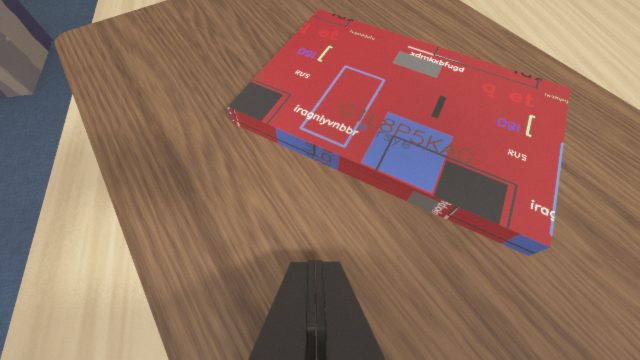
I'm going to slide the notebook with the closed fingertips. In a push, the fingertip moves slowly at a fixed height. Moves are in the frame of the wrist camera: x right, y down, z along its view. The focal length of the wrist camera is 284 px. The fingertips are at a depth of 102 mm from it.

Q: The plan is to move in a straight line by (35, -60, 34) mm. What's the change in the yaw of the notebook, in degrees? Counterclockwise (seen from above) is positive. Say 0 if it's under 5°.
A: 0
